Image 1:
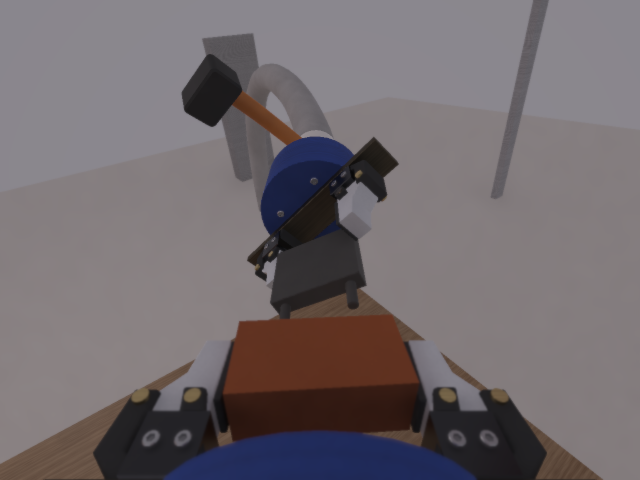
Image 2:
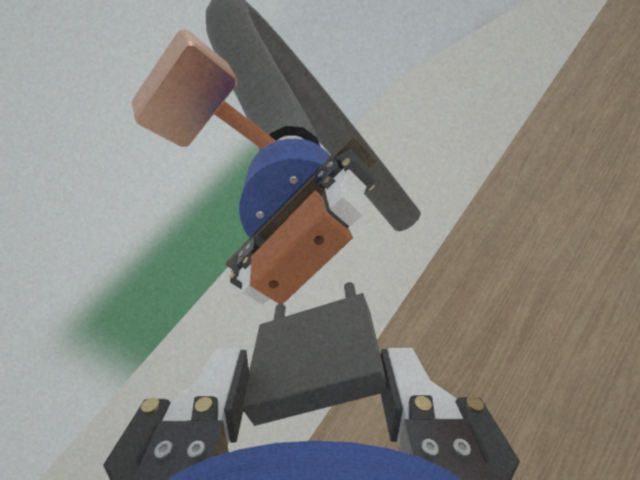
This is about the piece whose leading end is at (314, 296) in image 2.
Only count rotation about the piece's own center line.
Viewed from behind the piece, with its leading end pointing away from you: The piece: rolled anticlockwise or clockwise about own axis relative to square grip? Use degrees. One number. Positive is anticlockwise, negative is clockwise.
+21
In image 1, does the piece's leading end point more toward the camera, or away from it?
toward
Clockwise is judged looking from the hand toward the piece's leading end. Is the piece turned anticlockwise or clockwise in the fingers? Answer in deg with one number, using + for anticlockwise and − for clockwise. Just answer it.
+21
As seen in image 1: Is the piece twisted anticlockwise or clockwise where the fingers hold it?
clockwise
